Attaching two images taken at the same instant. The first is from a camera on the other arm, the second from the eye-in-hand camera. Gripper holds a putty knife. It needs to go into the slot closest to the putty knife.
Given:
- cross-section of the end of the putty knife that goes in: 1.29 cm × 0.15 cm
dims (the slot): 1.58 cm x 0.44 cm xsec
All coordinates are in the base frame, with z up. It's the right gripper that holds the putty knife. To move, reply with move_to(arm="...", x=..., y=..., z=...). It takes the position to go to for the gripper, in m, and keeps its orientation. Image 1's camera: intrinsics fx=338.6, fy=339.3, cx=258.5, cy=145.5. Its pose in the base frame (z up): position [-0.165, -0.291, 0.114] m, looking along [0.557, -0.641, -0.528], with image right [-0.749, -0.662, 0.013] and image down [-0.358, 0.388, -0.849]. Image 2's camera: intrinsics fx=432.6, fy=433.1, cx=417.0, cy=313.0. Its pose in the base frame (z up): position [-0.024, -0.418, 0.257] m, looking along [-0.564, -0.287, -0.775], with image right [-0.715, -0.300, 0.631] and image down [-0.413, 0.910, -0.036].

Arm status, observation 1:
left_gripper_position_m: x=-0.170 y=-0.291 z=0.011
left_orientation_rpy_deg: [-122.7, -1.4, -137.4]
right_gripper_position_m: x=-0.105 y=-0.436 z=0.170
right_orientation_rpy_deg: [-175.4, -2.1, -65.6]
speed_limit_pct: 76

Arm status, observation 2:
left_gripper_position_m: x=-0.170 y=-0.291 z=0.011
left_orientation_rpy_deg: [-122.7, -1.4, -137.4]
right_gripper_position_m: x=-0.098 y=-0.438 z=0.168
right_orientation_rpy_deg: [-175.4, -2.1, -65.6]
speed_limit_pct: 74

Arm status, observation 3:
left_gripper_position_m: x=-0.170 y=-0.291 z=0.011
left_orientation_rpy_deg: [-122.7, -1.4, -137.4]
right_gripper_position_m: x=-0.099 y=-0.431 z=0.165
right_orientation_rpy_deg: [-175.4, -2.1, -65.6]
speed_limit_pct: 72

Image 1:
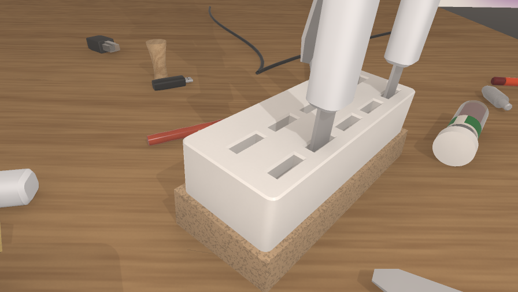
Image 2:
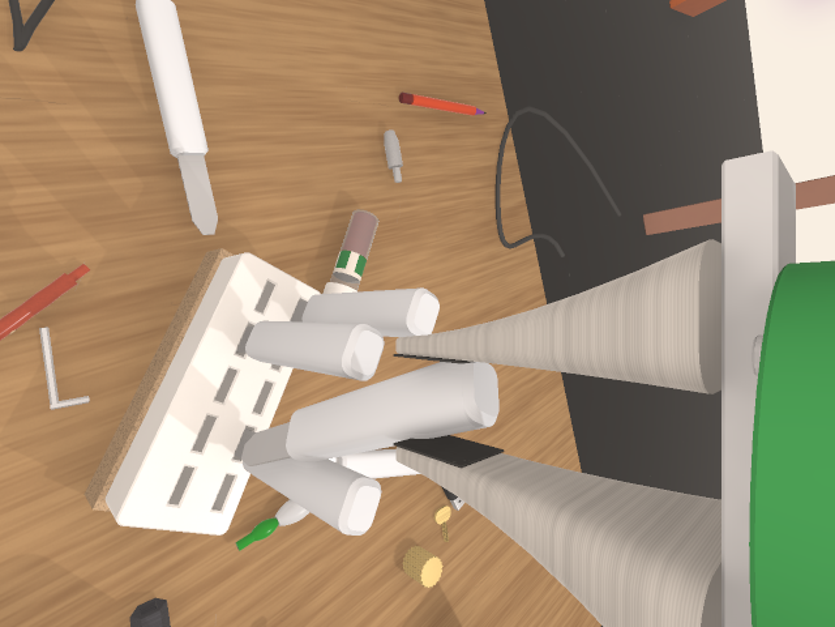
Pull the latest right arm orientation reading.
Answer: [-175.4, -2.1, -65.6]

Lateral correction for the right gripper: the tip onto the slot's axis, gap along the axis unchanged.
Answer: move_to(arm="right", x=-0.093, y=-0.431, z=0.166)

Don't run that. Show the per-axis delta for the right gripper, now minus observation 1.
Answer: x=0.006 y=0.005 z=-0.005
